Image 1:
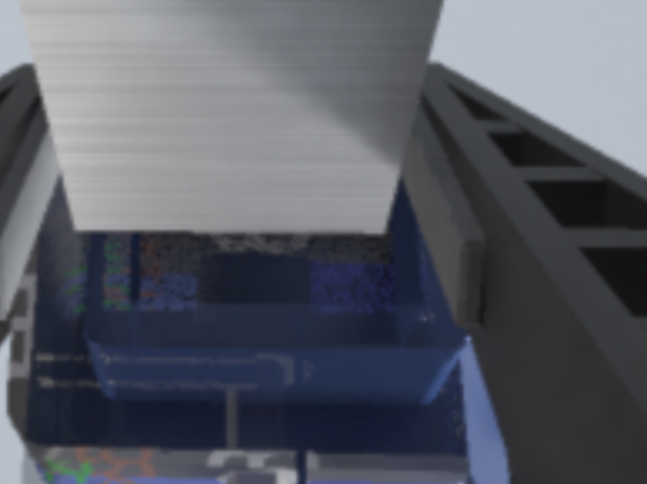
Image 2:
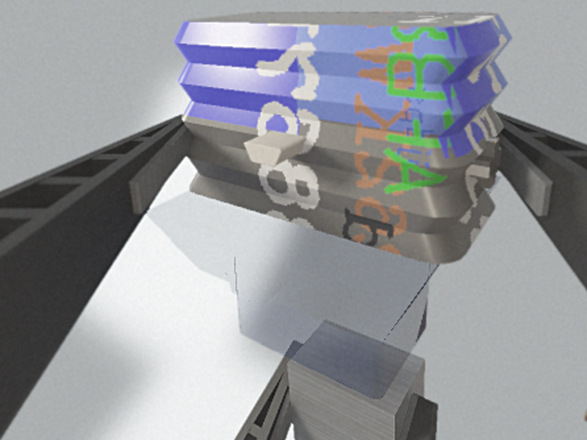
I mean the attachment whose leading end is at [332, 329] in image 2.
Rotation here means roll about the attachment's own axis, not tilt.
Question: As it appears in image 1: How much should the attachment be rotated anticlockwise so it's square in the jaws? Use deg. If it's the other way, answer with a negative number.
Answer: -30
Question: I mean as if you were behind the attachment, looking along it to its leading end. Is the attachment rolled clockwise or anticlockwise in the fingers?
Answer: Clockwise
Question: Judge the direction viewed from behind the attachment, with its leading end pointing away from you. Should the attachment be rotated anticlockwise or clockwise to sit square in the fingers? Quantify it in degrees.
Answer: 30° anticlockwise
